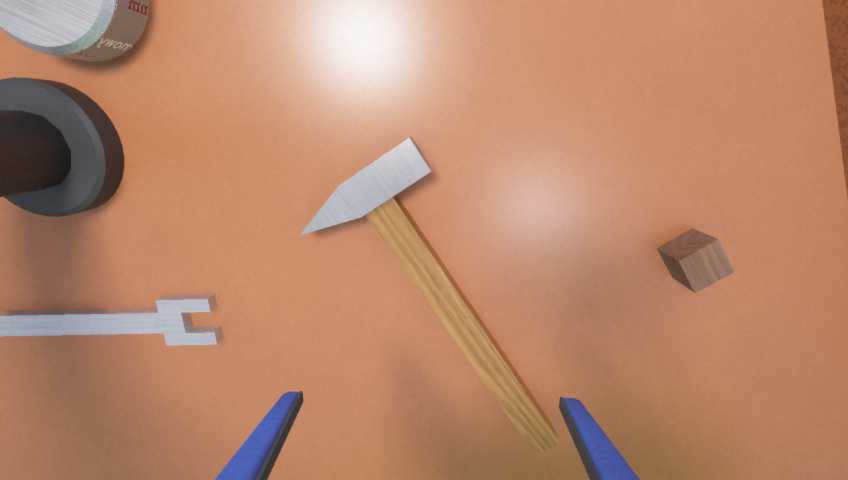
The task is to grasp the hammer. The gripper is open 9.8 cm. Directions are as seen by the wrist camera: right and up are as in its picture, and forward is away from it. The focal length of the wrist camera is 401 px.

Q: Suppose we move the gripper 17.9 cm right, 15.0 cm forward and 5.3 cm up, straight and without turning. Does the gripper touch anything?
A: Yes.

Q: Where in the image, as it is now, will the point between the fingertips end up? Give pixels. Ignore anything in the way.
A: (663, 250)

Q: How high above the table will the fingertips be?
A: -1.2 cm

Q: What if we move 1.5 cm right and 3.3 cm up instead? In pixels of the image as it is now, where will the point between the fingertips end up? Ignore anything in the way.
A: (470, 313)

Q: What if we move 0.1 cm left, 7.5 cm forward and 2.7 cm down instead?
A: (426, 394)

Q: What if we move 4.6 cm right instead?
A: (551, 399)

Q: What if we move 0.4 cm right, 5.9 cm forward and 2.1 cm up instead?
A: (435, 314)
